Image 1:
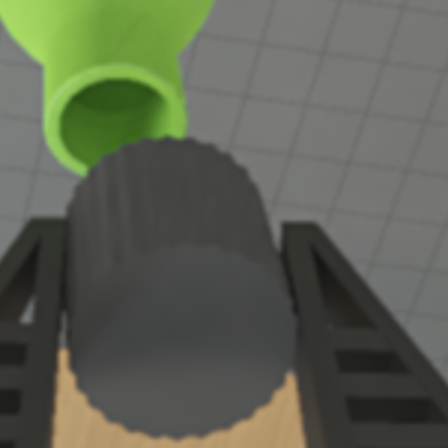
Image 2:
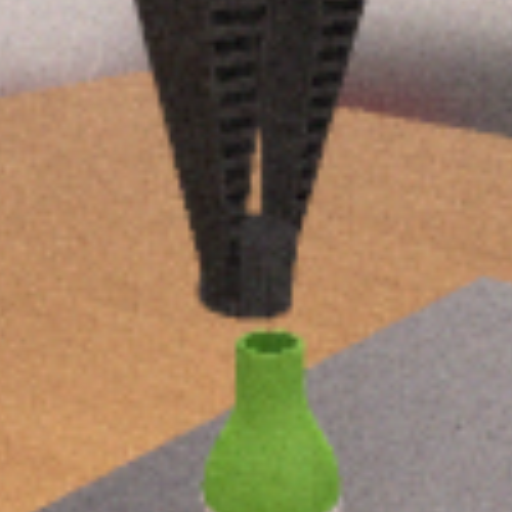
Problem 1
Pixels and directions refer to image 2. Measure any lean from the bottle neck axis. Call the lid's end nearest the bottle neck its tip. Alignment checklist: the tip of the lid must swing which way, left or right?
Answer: right
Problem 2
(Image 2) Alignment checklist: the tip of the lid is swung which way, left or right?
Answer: left
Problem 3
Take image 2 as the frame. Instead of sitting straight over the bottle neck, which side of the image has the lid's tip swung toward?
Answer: Left
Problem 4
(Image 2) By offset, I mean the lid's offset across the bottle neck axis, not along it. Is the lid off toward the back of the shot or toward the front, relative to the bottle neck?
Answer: Toward the front
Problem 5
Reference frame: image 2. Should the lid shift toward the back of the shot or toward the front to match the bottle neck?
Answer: Toward the back
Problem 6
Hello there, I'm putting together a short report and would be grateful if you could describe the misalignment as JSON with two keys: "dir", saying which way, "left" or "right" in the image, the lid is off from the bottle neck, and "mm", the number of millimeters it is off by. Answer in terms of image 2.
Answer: {"dir": "left", "mm": 6.1}
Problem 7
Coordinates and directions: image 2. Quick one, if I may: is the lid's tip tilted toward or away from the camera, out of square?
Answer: Away
